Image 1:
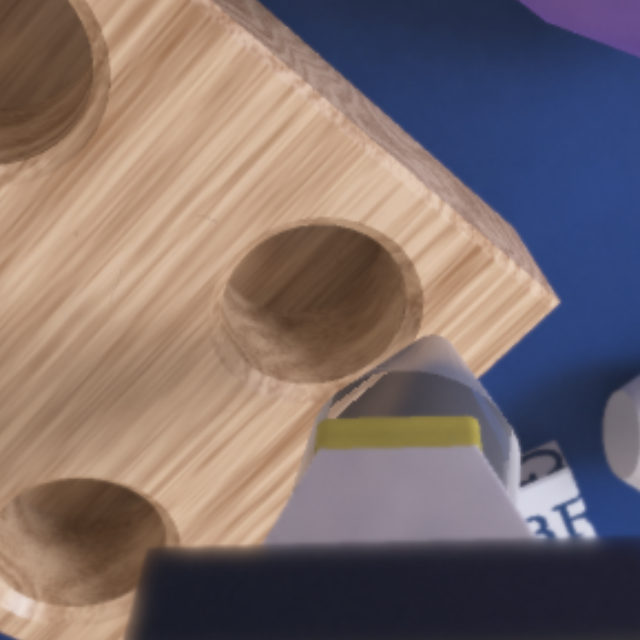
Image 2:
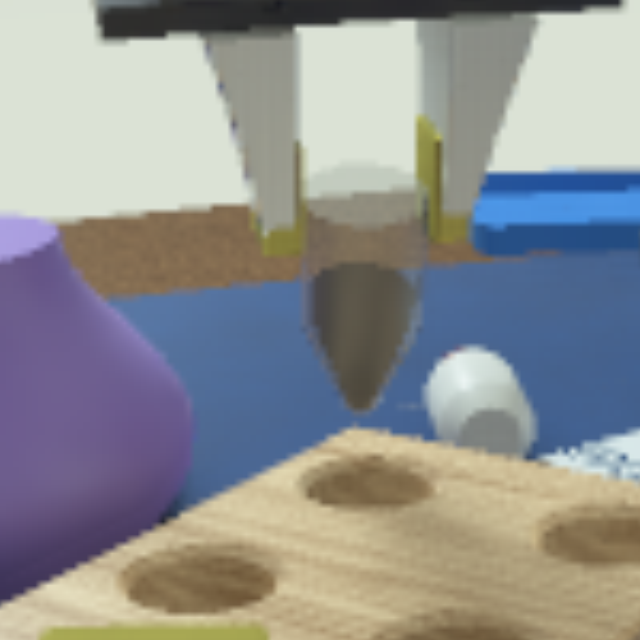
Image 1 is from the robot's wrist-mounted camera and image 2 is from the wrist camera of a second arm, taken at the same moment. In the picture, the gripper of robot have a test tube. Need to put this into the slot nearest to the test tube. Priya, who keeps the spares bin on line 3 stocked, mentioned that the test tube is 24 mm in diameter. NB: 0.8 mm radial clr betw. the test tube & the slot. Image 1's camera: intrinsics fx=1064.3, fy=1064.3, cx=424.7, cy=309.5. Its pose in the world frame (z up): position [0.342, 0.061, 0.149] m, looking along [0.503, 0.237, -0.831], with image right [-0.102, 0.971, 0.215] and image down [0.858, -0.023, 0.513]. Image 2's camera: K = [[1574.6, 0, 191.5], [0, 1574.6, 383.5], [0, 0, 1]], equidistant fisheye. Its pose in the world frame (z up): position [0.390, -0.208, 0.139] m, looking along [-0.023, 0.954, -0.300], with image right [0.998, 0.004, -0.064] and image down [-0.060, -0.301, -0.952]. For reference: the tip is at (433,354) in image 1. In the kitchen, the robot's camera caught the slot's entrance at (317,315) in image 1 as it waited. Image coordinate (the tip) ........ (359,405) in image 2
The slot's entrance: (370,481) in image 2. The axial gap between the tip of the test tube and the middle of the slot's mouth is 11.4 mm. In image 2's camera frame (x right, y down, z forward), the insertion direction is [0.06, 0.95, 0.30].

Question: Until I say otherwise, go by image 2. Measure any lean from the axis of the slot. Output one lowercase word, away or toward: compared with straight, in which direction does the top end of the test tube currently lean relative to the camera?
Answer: toward
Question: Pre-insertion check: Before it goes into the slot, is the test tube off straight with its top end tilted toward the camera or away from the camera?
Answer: Its top end is tilted 18° toward the camera.
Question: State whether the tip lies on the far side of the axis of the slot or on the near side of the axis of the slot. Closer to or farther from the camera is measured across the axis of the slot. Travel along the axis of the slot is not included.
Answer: Far side
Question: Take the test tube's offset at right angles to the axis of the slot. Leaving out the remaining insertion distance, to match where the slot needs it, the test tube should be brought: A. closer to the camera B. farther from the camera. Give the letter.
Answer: A
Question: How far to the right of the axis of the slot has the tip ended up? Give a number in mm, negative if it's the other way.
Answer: -2
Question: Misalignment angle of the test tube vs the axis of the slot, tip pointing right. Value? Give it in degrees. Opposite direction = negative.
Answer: -3
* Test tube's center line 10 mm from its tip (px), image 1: (425,399)
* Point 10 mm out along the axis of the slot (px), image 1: (327,355)
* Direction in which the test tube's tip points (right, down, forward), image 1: [0.11, -0.51, 0.85]
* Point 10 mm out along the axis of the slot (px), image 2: (368,434)
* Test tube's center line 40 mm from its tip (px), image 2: (363,236)
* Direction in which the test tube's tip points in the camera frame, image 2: [0.04, 0.81, 0.59]
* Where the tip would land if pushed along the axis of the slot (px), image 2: (360,458)
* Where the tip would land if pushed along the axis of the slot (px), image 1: (415,309)
